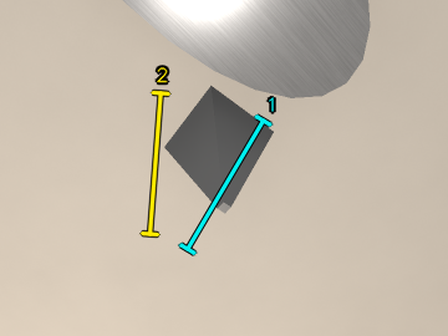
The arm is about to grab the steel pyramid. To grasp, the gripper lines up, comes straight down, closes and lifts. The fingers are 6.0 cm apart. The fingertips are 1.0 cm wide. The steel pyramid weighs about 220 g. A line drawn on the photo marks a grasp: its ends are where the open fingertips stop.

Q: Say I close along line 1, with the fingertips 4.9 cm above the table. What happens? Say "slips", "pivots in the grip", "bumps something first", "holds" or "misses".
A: holds
